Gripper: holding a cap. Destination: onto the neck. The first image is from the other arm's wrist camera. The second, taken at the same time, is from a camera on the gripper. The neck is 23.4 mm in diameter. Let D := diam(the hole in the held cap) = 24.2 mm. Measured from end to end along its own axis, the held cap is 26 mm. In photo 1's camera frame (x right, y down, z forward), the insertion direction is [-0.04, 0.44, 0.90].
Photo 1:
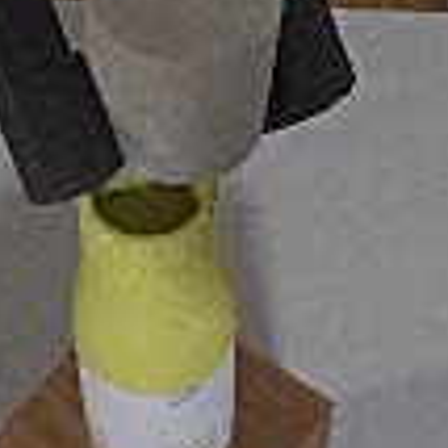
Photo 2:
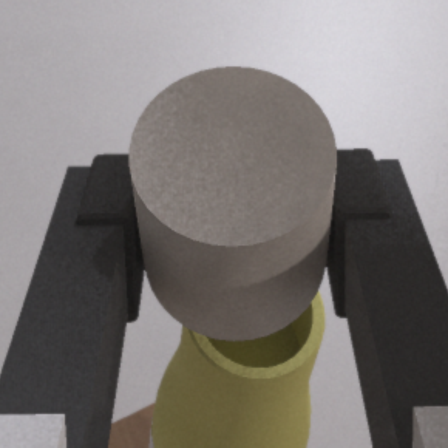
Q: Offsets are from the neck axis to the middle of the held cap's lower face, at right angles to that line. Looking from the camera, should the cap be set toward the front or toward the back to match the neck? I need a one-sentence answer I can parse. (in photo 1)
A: It should be set toward the front.
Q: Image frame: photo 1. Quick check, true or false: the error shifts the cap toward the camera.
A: False
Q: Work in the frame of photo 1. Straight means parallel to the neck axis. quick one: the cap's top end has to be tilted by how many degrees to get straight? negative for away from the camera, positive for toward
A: +5°
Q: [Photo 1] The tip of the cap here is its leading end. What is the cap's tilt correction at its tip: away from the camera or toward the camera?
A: The tip needs 5° away from the camera.
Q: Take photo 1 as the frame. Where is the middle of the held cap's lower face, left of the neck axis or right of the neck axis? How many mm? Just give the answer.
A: 5 mm right
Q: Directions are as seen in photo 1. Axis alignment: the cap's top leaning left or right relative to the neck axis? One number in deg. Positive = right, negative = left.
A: 5
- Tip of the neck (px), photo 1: (146, 187)
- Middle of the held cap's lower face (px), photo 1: (174, 114)
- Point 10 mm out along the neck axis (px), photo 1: (144, 152)
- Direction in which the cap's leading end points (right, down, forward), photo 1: [-0.11, 0.52, 0.85]
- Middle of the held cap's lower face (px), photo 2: (235, 248)
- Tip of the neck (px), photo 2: (255, 308)
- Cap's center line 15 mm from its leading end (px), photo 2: (233, 195)
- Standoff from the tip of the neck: 17 mm
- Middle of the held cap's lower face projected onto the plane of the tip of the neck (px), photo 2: (224, 305)
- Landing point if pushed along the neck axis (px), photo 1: (175, 177)
